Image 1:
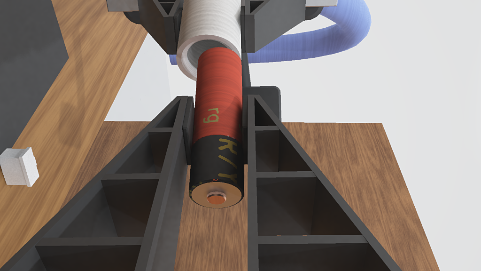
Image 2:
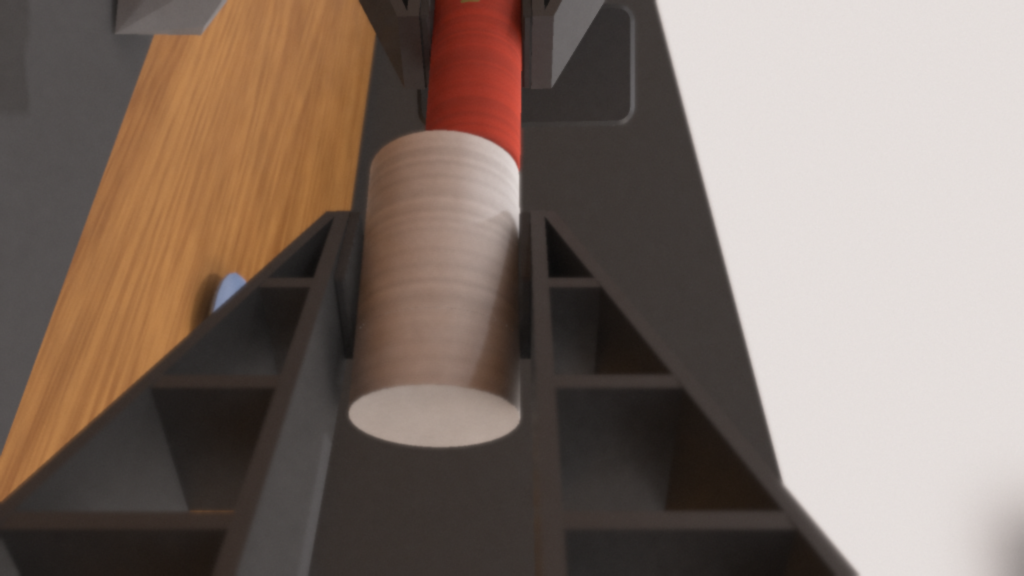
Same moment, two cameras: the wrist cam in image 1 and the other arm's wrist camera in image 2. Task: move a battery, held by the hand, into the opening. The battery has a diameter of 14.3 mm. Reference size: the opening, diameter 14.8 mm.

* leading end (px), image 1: [219, 63]
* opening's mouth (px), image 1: [208, 60]
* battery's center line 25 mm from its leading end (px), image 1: [218, 121]
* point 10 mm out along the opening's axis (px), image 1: [207, 81]
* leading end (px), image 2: [471, 167]
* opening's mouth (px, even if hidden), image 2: [444, 177]
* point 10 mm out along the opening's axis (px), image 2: [447, 122]
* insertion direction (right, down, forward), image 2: [0.00, 0.87, -0.49]
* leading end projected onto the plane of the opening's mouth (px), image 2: [471, 180]
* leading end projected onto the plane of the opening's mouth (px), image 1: [219, 58]

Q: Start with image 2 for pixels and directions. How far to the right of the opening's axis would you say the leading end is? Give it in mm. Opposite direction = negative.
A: 3.8

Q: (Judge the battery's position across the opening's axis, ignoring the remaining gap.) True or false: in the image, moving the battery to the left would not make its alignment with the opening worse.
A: True

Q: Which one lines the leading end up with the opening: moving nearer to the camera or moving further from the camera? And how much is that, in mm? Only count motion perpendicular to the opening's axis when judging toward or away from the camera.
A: 0.6 mm nearer
